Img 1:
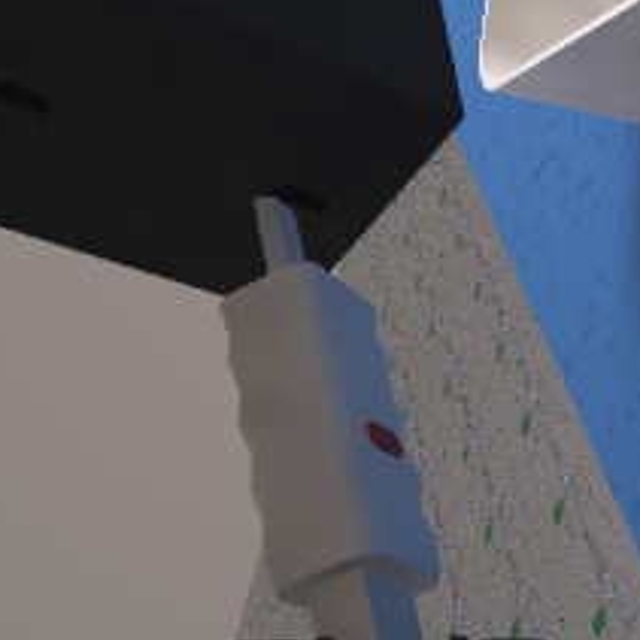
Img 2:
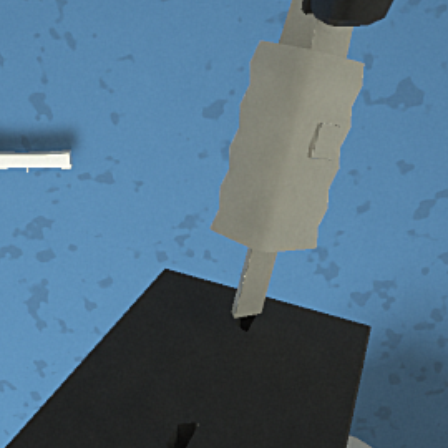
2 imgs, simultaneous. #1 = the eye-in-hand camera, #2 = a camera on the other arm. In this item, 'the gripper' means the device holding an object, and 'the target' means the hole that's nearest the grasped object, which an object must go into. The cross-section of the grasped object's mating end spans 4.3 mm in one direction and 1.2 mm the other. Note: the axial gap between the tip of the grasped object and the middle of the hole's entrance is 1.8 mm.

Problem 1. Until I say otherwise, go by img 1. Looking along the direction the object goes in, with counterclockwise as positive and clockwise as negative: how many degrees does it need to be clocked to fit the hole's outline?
27°

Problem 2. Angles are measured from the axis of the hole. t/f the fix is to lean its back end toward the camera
true

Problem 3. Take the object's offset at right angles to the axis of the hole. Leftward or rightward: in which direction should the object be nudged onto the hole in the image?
Rightward

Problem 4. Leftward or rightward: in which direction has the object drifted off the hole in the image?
Leftward

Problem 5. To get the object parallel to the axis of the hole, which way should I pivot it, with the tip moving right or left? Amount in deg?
8 degrees right

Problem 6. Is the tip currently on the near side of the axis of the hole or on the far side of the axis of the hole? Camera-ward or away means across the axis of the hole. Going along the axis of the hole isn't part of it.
near side

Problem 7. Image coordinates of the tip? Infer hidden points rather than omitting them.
(276,207)

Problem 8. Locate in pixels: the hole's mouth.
(300,197)

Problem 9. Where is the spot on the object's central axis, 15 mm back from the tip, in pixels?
(320,406)

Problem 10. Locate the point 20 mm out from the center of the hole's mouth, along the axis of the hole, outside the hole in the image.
(315,448)

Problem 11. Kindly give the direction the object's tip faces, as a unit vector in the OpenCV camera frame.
[-0.23, -0.75, 0.62]

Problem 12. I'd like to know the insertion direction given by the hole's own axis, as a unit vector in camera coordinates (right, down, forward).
[-0.09, -0.67, 0.73]

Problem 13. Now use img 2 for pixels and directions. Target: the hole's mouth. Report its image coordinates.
(245,319)

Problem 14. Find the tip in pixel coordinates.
(243,313)

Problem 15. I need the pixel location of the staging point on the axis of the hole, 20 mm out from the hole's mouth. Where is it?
(279,135)

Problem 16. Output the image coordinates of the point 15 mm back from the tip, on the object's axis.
(281,169)

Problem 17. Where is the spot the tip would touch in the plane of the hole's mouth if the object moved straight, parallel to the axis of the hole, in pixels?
(241,327)

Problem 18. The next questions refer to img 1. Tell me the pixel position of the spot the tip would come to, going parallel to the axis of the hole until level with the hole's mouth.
(276,189)

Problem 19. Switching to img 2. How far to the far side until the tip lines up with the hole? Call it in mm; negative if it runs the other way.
1.9

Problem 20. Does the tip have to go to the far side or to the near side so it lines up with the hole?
far side
